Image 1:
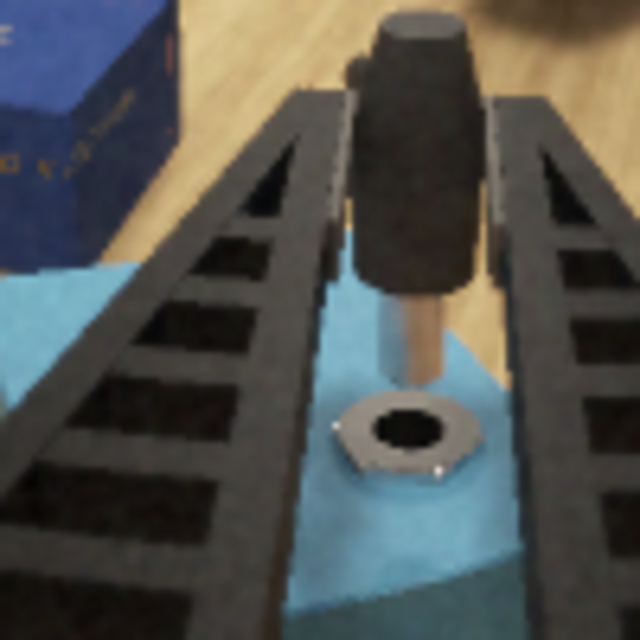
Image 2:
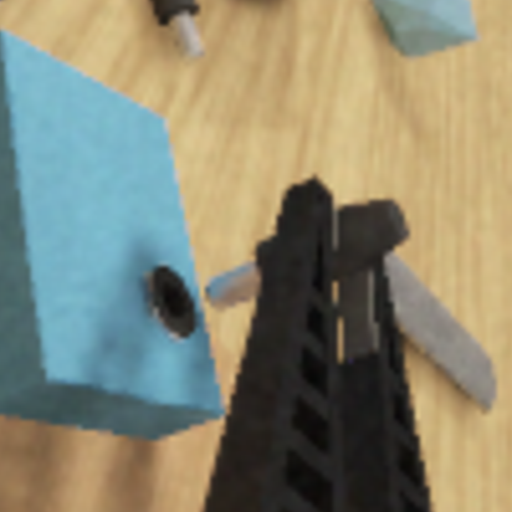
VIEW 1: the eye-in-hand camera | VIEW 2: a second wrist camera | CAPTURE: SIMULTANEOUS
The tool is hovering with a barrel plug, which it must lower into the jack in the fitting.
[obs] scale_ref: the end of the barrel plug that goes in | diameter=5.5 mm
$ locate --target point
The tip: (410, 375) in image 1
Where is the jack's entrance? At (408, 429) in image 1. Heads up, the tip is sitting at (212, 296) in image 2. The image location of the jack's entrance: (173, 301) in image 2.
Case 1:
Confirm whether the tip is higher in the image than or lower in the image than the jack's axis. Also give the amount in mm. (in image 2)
lower, 1.6 mm
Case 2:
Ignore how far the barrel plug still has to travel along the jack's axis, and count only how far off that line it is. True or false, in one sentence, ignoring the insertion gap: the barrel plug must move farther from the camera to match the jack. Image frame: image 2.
True, it must move farther from the camera.
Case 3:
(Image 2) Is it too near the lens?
Yes
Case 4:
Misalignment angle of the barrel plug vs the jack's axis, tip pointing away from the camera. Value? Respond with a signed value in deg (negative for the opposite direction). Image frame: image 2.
0
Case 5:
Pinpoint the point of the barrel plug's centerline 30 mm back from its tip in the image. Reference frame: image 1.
(421, 52)
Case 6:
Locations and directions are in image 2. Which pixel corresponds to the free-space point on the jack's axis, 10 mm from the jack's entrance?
(225, 279)
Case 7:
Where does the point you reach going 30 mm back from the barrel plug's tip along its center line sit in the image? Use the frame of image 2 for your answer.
(384, 224)
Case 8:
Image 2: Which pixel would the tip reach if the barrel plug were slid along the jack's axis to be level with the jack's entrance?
(172, 312)
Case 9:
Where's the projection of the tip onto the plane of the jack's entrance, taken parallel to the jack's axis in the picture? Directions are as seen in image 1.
(409, 445)
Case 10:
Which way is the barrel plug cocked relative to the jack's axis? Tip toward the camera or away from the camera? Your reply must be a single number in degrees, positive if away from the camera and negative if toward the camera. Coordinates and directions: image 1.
0
